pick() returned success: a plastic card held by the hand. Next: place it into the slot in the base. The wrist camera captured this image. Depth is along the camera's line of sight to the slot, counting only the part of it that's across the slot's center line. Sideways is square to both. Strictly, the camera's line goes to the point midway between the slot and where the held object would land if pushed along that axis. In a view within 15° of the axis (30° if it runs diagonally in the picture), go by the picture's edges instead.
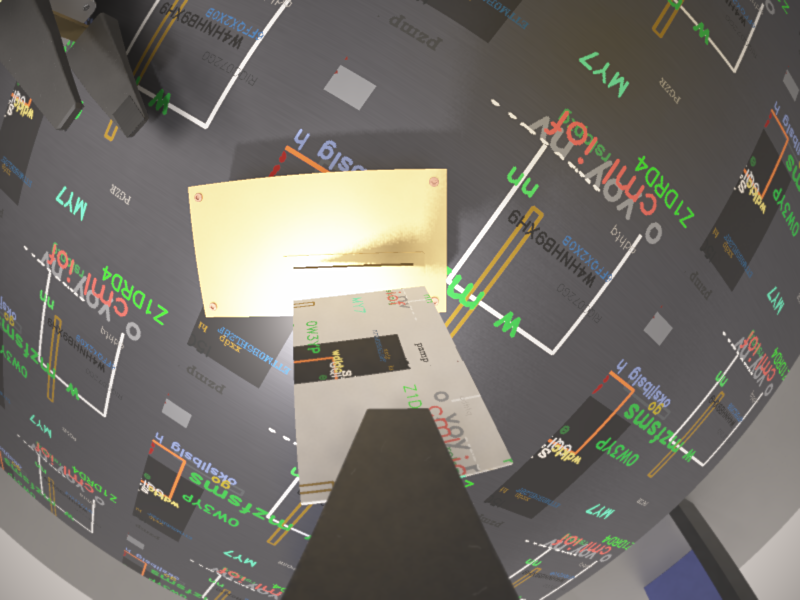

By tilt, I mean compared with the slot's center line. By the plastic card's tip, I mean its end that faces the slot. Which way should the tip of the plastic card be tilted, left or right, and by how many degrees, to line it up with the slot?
Right, 17.2 degrees

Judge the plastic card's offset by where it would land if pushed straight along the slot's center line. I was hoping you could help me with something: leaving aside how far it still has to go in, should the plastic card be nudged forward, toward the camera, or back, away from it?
forward

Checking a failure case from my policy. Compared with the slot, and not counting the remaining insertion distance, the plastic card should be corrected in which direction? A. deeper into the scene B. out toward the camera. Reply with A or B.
B

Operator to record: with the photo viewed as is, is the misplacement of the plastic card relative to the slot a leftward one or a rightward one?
Rightward

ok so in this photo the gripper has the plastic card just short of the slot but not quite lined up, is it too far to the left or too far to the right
too far to the right

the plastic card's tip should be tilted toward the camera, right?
no

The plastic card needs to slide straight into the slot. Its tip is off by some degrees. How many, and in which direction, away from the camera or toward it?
10.6 degrees, toward the camera.
